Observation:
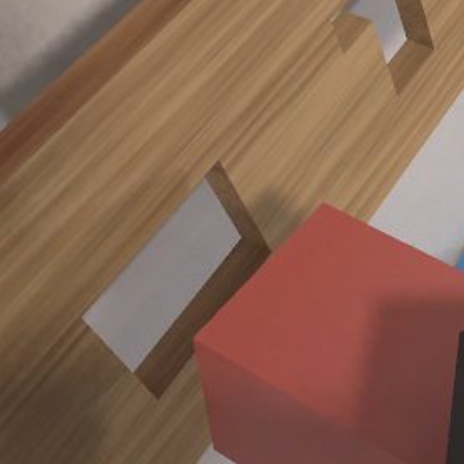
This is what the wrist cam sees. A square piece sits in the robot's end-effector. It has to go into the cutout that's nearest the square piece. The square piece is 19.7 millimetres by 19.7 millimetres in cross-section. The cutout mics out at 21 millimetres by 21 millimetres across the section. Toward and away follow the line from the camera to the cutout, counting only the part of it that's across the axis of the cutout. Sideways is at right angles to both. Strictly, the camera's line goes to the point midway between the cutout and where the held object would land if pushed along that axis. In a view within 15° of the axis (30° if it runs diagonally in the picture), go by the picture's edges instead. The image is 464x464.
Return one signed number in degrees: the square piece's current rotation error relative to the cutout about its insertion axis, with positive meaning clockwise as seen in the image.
13

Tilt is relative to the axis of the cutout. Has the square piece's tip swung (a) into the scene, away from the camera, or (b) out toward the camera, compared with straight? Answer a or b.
b

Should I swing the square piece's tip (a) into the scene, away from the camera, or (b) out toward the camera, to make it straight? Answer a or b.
a

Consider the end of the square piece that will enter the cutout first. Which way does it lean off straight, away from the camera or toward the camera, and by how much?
Toward the camera, 5°

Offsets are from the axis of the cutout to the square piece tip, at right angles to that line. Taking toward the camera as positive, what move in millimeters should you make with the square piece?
-3.4 mm
